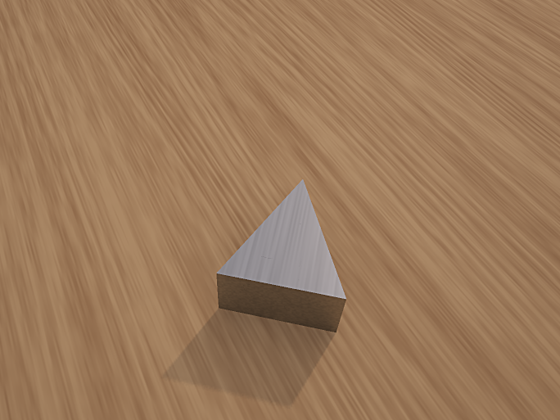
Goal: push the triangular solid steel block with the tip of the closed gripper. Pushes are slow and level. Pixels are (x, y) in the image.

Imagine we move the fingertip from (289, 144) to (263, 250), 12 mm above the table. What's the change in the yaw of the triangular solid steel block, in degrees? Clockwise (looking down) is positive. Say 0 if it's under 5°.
0
